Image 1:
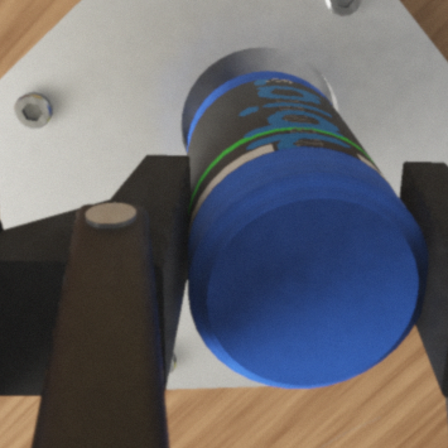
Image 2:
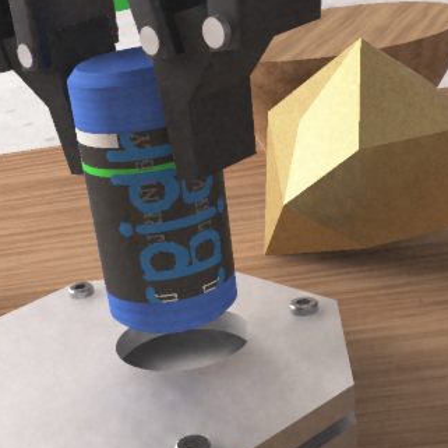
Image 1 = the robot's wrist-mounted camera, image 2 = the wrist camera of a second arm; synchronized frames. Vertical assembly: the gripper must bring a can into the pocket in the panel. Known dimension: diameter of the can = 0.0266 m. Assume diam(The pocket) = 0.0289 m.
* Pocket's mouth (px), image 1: (261, 126)
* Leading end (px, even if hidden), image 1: (265, 144)
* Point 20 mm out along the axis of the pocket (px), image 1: (274, 164)
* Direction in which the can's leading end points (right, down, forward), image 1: [-0.14, -0.37, 0.92]
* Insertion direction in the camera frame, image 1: [-0.14, -0.37, 0.92]
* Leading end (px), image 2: (174, 308)
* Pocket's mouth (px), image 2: (182, 337)
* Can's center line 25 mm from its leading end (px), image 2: (156, 193)
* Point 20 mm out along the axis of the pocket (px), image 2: (169, 250)
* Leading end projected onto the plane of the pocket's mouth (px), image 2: (179, 339)
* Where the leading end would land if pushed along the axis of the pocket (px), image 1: (261, 132)
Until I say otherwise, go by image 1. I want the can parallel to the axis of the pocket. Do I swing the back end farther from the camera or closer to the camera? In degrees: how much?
0°
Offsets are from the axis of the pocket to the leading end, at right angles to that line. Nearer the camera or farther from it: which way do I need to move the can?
Nearer the camera.
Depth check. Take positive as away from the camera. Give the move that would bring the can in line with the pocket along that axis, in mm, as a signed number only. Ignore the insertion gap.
-1
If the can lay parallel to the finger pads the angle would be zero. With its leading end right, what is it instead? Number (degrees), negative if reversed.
-5
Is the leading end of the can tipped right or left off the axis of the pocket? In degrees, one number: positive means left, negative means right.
0
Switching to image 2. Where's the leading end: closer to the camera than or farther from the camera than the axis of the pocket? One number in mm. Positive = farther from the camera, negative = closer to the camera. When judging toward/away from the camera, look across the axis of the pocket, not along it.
-1
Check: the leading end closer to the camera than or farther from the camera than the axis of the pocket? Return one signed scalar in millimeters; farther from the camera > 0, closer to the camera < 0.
-1
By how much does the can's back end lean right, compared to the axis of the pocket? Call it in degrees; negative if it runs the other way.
0
